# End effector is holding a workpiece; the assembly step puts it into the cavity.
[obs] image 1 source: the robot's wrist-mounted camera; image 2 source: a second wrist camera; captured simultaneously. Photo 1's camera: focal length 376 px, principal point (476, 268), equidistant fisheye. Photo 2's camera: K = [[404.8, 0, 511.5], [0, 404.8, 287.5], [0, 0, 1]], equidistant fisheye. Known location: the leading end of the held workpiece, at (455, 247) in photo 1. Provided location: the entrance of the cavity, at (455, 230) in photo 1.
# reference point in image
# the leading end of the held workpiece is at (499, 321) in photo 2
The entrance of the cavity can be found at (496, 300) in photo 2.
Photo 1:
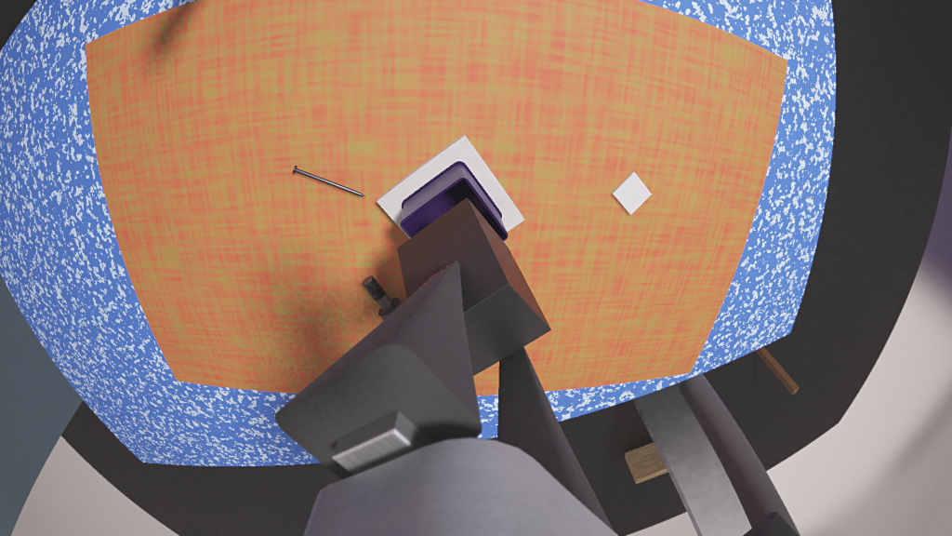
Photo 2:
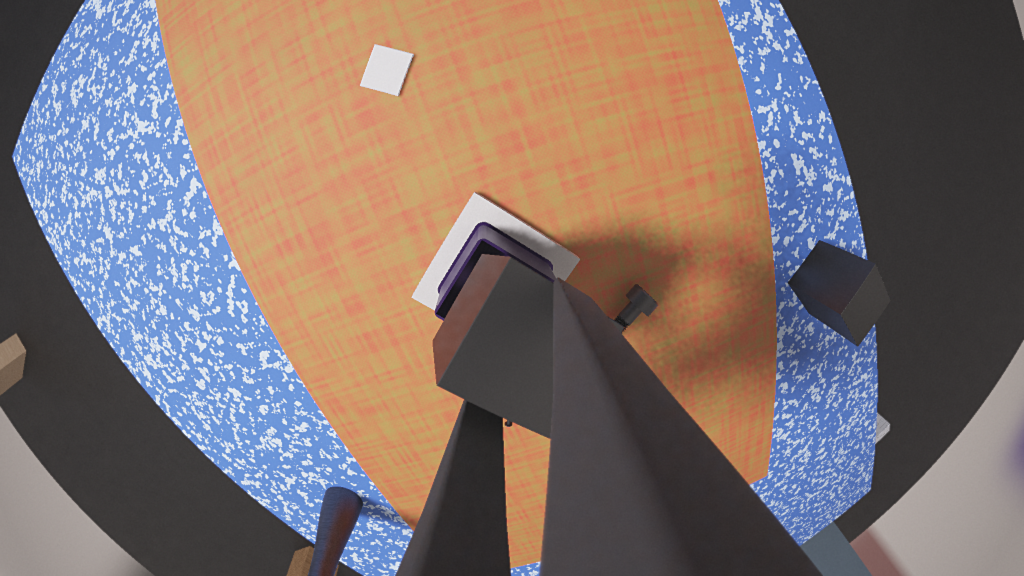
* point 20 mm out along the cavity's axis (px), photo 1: (456, 242)
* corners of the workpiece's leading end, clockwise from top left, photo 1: (397, 247), (466, 197), (508, 247), (445, 289)
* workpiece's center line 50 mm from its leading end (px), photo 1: (477, 307)
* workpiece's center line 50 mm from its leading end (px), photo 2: (522, 343)
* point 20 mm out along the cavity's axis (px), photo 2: (497, 314)
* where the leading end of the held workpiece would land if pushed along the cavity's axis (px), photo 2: (497, 302)
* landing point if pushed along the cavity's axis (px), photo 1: (452, 230)

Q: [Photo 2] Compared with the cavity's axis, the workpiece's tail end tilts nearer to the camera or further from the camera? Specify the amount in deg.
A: nearer, 14°

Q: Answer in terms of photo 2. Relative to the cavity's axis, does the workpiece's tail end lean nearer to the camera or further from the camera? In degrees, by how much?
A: nearer, 14°

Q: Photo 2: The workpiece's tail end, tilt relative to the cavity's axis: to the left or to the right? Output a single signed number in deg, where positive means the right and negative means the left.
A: 9

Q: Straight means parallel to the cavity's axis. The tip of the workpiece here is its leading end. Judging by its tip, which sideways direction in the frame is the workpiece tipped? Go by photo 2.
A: Left

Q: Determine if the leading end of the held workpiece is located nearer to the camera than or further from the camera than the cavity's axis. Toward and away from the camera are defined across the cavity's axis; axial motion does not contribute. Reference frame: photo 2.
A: further

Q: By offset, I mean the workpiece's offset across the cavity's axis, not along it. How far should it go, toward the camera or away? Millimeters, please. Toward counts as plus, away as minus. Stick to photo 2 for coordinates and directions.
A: +1.3 mm

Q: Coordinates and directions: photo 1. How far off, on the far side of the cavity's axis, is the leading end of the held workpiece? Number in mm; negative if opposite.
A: -0.2

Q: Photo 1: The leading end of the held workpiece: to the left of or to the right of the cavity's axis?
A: left

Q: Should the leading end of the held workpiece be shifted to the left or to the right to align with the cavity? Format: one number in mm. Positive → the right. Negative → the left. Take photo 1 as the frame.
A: 1.4
